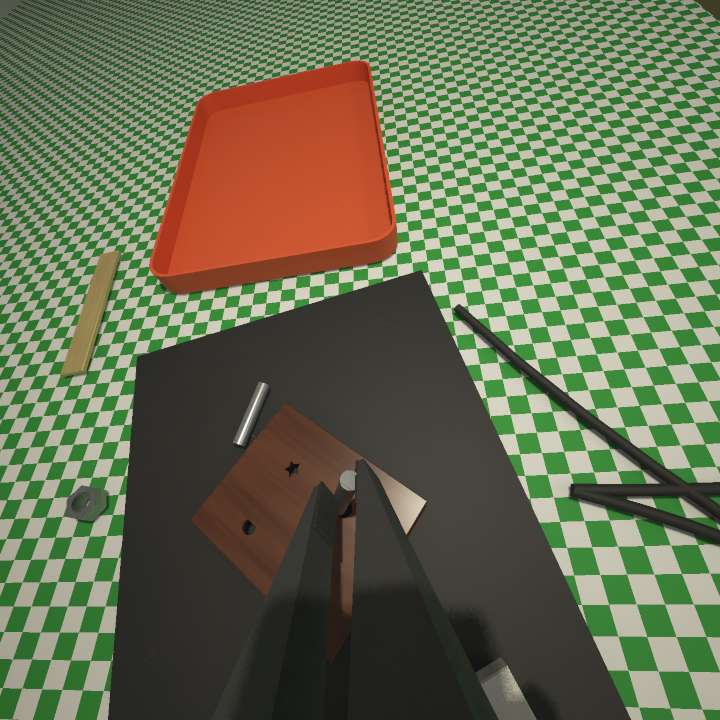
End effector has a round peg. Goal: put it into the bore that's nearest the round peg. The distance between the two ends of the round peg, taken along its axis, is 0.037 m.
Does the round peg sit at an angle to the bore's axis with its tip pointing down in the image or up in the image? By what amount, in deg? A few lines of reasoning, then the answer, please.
Tip at [338, 506]
30 mm back along its center line: [347, 486]
If it were straight, that would be at [322, 496]
The difference has a component of 10.0 px up in the image
At about 2.78 px/mm, that's 10.0 / 2.78 = 3.6 mm
Its rear end leans asin(3.6 / 30) = 7° that way, so its tip points down in the image
Final answer: down, 7 degrees

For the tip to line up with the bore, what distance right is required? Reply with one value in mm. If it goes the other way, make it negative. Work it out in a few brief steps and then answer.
Tip at [338, 506], bore at [343, 508]
Gap along the axis ≈ 7.3 mm
Pushed straight in, it lands at [341, 508]
Its miss has a component of 1.7 px left
Scale that way ≈ 2.12 px/mm
Offset = 1.7 / 2.12 = 0.8 mm
Final answer: 0.8

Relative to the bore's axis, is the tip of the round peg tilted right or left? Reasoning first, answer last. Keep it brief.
Tip at [338, 506]
30 mm back along its center line: [347, 486]
If it were straight, that would be at [322, 496]
The difference has a component of 24.1 px right
At about 2.59 px/mm, that's 24.1 / 2.59 = 9.3 mm
Its rear end leans asin(9.3 / 30) = 18° that way, so its tip points left
Final answer: left
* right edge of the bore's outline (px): [352, 508]
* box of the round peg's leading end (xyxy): [330, 497, 346, 515]
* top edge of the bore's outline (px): [343, 499]
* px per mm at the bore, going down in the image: 2.3
